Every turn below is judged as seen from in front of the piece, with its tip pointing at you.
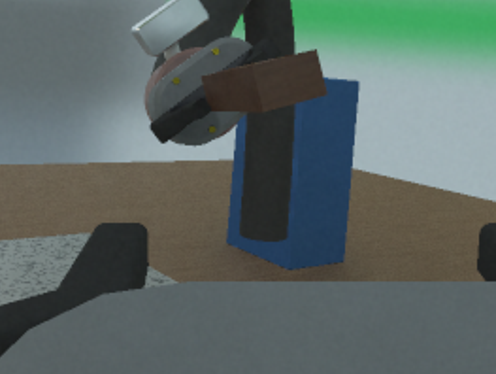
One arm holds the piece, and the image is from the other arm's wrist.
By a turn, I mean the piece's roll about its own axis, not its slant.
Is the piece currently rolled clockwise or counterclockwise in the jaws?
Clockwise

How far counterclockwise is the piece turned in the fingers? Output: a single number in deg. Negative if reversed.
-22.3
